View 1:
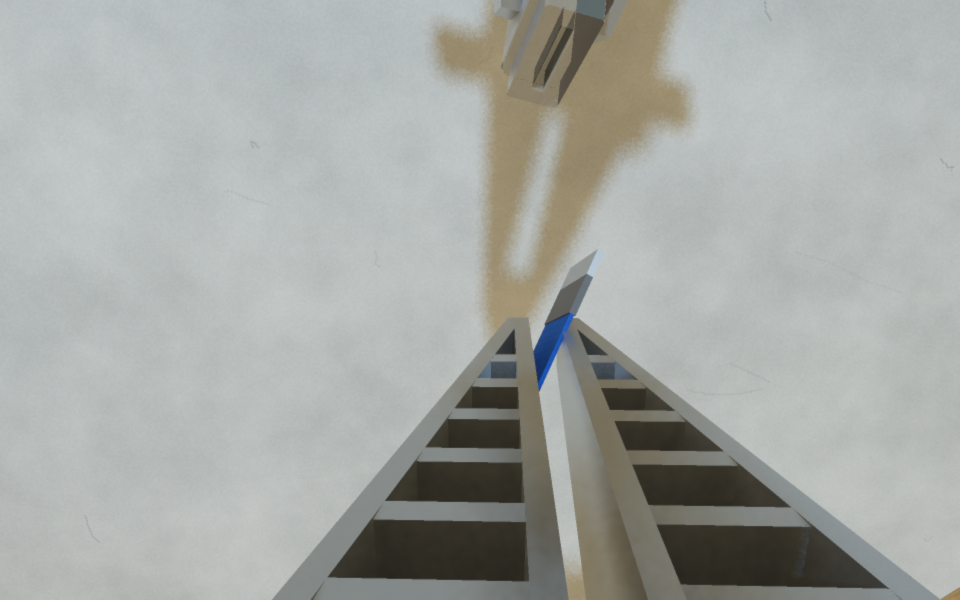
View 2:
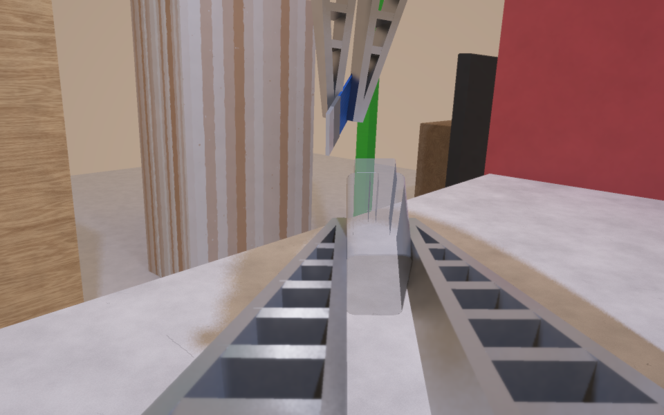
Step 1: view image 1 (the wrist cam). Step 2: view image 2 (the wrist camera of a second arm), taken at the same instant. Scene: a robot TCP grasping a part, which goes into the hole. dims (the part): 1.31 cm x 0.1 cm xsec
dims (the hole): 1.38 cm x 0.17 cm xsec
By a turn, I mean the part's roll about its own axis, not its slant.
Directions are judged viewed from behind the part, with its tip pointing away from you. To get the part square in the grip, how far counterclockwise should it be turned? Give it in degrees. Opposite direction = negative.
13
